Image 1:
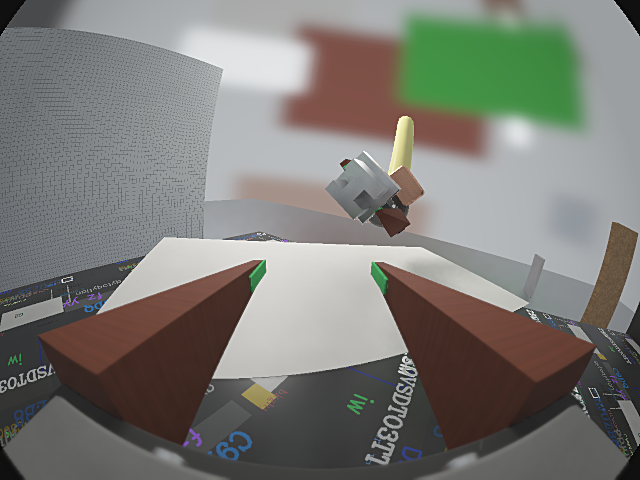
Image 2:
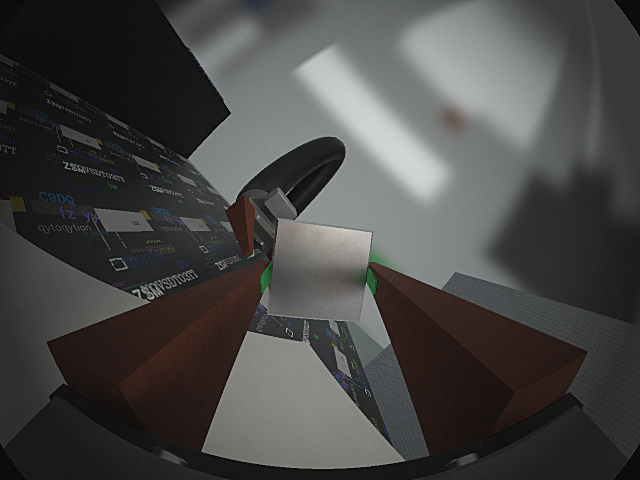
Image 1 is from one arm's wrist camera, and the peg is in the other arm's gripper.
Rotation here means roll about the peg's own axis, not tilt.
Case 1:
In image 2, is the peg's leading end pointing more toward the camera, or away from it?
away
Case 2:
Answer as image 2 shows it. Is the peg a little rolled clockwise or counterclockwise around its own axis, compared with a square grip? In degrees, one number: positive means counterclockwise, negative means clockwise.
-6
